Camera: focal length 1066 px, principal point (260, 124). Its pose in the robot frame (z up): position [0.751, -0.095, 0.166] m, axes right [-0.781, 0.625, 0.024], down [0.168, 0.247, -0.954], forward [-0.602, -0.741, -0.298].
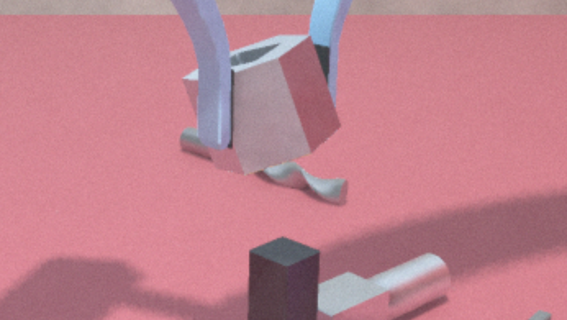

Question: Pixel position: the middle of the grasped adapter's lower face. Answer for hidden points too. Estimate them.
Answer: (278, 148)
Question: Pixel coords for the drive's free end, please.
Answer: (284, 250)
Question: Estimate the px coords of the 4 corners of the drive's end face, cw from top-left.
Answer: (247, 250), (282, 236), (321, 251), (286, 266)
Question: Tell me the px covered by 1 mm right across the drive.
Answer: 4.1
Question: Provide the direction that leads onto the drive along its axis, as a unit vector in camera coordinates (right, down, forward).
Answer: [-0.02, 0.95, 0.30]
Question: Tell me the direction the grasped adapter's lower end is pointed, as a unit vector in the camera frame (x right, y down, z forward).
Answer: [0.33, 0.91, 0.24]
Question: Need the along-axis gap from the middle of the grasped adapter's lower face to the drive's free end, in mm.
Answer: 27
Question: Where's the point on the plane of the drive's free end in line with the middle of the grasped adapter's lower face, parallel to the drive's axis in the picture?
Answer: (274, 255)
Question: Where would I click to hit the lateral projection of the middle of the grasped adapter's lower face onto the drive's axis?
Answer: (288, 144)
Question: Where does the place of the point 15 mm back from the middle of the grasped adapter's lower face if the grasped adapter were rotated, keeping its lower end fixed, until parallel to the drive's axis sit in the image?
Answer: (280, 85)
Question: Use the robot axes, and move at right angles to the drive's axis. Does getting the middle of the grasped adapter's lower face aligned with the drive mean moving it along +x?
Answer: no
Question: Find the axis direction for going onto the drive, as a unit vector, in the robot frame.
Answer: [0.00, 0.00, -1.00]
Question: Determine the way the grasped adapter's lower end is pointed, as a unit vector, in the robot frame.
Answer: [-0.25, 0.25, -0.94]
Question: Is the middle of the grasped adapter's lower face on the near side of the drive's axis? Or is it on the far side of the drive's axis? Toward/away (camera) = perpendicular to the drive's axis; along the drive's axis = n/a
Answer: near side
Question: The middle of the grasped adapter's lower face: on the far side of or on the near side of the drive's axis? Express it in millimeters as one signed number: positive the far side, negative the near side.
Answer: -3
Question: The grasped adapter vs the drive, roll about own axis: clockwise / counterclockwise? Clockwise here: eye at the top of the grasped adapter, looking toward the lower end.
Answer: counterclockwise
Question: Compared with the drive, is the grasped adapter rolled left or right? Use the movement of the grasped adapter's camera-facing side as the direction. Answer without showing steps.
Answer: right
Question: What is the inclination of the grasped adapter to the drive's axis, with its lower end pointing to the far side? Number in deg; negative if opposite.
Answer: -2.1
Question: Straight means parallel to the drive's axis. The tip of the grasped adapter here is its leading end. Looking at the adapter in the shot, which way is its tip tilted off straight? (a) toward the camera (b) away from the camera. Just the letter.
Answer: a
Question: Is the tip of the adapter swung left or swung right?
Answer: It's swung right.
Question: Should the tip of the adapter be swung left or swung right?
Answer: It should be swung left.
